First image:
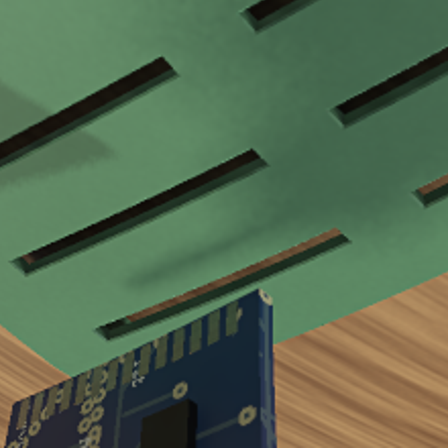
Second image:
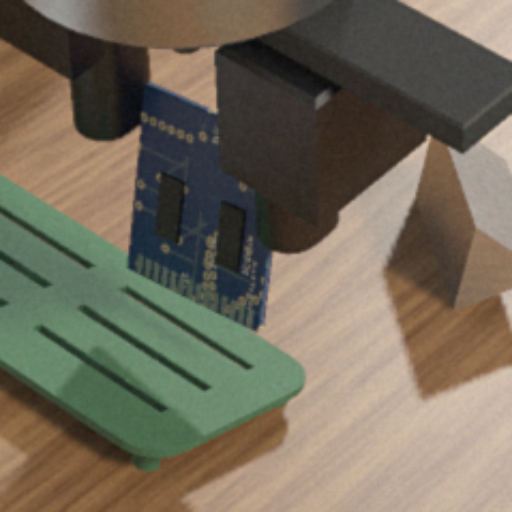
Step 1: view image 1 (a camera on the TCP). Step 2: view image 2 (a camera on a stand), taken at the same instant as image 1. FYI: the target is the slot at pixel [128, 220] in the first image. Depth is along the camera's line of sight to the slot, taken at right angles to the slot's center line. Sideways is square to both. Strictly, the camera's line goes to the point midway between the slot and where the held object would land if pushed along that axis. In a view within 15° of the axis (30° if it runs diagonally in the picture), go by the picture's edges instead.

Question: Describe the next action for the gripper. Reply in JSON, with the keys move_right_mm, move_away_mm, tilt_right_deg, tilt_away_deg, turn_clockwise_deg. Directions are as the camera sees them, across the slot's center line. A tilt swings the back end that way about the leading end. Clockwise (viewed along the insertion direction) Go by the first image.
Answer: {"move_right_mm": -3.1, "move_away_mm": -7.1, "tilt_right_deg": -3, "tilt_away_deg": 5, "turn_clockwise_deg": 0}
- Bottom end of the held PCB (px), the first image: (132, 356)
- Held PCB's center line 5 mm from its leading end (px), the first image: (128, 398)
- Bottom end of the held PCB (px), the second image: (194, 299)
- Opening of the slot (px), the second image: (143, 347)
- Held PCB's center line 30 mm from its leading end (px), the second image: (211, 146)
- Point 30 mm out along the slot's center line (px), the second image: (172, 203)
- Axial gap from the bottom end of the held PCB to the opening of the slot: 9.8 mm
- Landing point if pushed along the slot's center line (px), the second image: (184, 345)
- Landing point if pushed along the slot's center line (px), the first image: (149, 276)

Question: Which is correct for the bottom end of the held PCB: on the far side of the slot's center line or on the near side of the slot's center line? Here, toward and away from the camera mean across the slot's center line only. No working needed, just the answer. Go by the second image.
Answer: Far side

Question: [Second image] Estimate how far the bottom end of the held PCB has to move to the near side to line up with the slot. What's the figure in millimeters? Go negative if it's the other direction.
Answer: 3.2

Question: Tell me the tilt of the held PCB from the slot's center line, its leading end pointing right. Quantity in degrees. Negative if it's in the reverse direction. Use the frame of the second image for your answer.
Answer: 5

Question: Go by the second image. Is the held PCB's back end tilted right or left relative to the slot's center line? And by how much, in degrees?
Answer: Left, 5°
